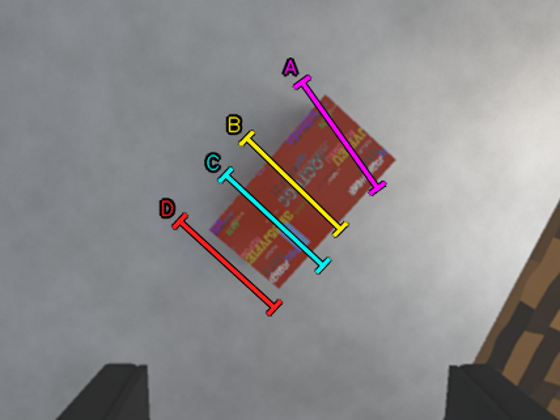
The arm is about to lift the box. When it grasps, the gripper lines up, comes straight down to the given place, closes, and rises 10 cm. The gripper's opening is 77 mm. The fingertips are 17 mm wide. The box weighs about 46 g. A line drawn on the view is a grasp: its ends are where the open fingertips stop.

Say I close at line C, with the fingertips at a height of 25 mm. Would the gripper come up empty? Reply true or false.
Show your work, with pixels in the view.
Open fingertips: (225, 174) and (323, 265)
Way in: clear.
The fingers overlap it by 15 mm from their tips.
Width at the pads: 50 mm
Once gripped, the pads press on it head-on.
Weight: about 46 g
Center of mass: (297, 192), 20 mm horizontally from the middle of where it's gripped
The pads can hold that.
Answer: false
